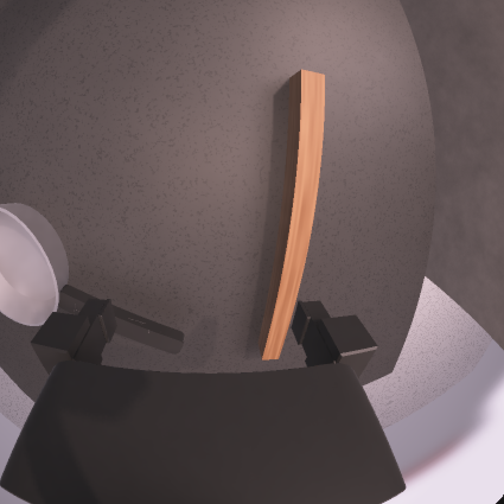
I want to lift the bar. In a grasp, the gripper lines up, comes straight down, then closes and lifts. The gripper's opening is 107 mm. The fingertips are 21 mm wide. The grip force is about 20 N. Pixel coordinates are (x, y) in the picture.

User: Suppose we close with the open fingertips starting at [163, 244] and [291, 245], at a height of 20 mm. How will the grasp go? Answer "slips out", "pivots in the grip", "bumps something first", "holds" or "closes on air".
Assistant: bumps something first
